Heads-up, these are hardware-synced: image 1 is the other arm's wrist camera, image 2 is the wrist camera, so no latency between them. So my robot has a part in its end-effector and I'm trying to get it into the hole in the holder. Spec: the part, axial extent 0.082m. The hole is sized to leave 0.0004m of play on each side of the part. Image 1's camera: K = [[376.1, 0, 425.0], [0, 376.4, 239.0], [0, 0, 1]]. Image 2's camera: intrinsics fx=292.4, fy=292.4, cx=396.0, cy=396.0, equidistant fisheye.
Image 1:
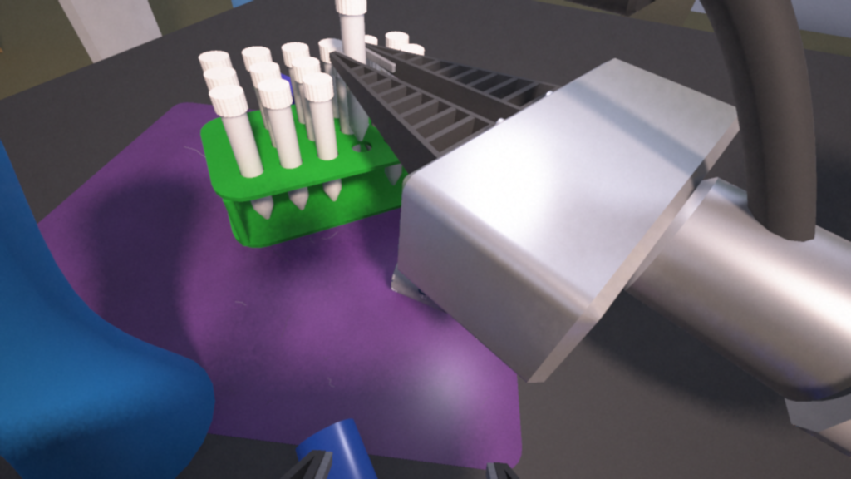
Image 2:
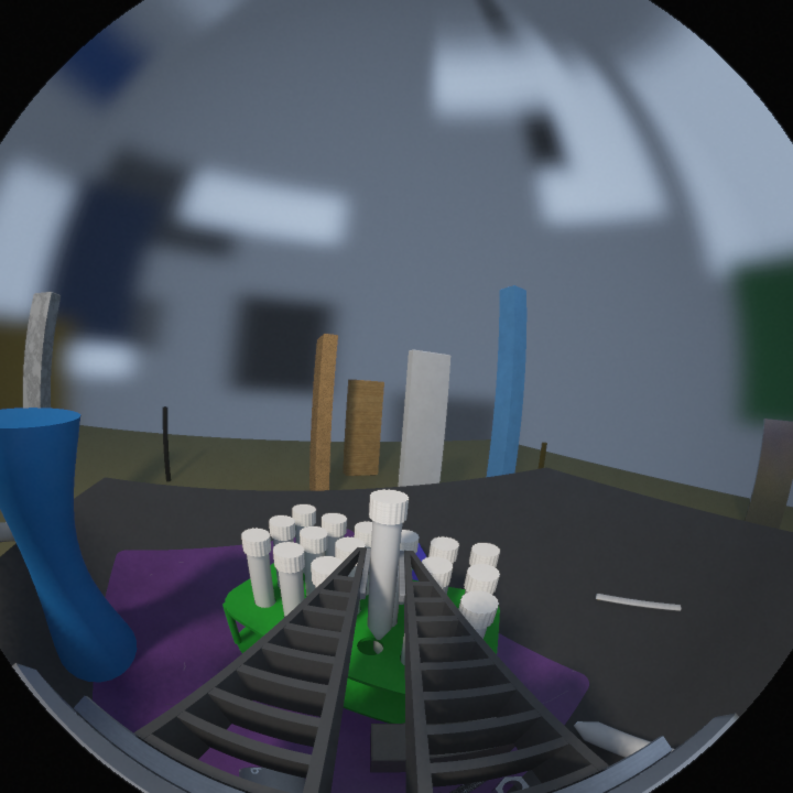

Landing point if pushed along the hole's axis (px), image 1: [360, 140]
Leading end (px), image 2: [378, 638]
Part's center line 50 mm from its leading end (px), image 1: [354, 58]
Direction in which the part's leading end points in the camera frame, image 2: [-0.08, 1.00, 0.03]
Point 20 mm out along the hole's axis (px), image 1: [359, 116]

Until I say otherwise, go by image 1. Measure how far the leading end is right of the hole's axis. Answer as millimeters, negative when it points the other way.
-0.8

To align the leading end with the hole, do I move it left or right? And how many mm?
Right, 0.8 mm
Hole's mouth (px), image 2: [370, 646]
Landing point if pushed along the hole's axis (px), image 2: [378, 638]
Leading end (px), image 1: [360, 139]
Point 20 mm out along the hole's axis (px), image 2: [371, 620]
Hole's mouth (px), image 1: [361, 146]

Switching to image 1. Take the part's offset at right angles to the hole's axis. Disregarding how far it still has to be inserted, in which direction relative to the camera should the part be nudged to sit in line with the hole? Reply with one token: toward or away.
toward
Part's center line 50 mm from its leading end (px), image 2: [384, 563]
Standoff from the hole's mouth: 0.2 mm
